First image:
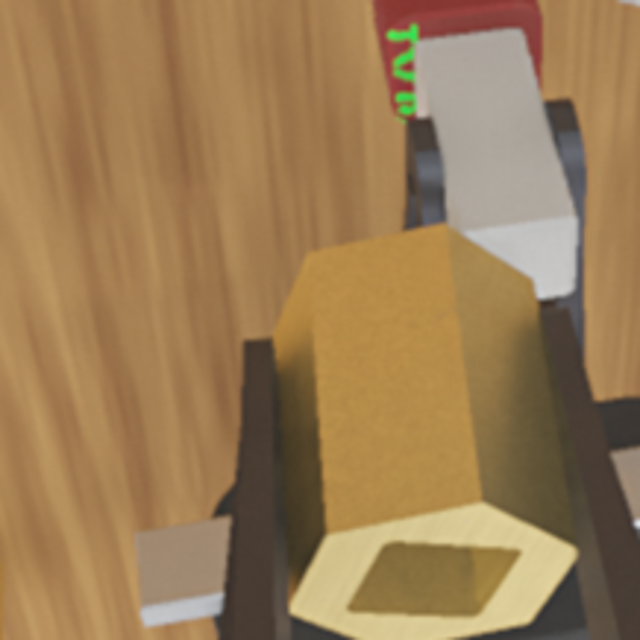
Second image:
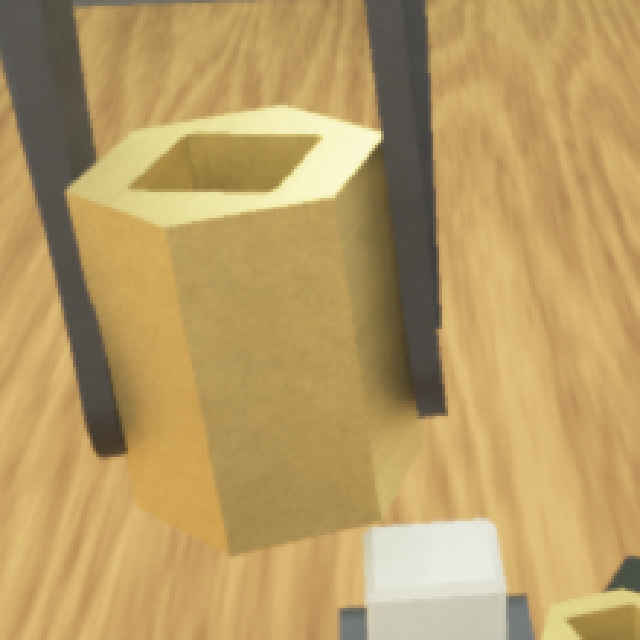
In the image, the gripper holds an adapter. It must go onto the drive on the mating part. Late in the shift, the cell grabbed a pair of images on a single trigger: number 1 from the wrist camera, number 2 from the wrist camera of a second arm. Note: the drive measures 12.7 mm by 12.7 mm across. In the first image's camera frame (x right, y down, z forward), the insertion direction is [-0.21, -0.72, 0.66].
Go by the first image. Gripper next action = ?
Swing the adapter's tail end 4 degrees to the right, pivoting on its leading end. Roll it 19 degrees anticlockwise, as seen from its tail end. Shift the adapter 12.5 mm to the right and 6.6 mm further from the camera. Then push it straight on.
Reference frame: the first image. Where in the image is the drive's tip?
(519, 269)
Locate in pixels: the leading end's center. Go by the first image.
(403, 304)
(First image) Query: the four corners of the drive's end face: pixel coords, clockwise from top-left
(468, 244), (570, 229), (567, 294), (469, 308)
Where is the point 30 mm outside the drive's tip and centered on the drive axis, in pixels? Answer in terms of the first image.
(580, 507)
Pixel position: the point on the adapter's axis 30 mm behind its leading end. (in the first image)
(432, 569)
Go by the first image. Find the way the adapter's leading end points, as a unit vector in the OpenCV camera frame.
[-0.14, -0.75, 0.64]
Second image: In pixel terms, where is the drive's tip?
(432, 552)
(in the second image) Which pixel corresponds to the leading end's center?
(283, 477)
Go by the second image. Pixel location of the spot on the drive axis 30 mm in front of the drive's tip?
(416, 250)
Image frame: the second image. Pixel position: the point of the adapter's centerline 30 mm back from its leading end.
(230, 174)
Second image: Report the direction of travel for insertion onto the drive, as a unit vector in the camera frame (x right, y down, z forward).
[0.01, 0.88, 0.47]
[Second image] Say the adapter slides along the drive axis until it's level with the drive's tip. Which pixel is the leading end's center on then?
(289, 535)
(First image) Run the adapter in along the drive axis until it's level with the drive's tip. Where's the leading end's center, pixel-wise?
(393, 257)
